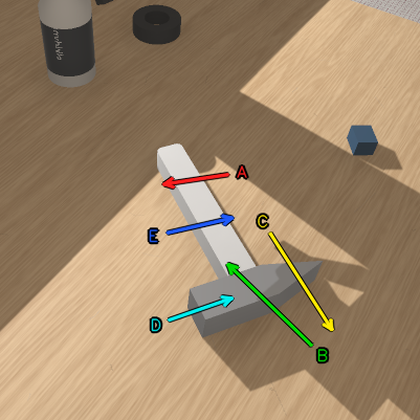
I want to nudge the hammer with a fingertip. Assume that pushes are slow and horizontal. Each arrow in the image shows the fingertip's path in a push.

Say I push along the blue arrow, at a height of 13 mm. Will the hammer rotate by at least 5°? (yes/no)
yes
